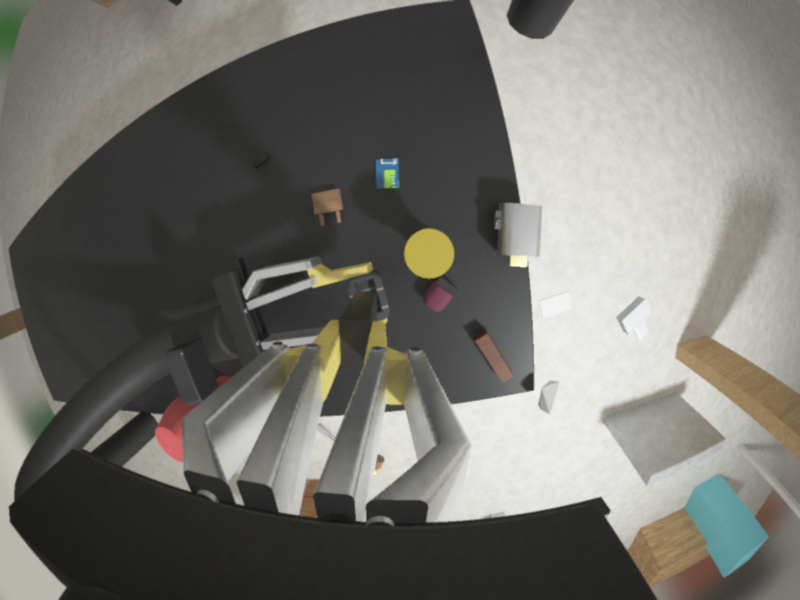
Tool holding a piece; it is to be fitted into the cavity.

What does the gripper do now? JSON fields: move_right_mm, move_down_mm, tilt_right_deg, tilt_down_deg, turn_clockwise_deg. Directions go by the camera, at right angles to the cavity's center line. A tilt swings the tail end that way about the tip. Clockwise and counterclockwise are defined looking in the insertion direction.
{"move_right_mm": -1.4, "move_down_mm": -2.4, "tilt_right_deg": 0, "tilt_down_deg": 0, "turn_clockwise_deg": -15}
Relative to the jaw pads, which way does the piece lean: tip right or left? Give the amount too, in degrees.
0°
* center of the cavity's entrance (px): [367, 297]
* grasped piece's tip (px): [366, 309]
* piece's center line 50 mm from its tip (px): [359, 330]
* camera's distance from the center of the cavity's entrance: 26.6 cm
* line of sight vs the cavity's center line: 13°
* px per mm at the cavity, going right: 1.2
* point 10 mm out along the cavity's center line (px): [366, 300]
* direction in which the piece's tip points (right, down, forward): [-0.02, -0.22, 0.98]
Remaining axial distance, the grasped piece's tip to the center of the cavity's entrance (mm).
Can't tell exactly from nearly end-on: about 26 to 54 mm. A side view would help.
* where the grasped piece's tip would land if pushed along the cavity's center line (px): [369, 300]
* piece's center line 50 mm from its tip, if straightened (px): [359, 330]
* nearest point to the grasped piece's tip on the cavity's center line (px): [364, 306]
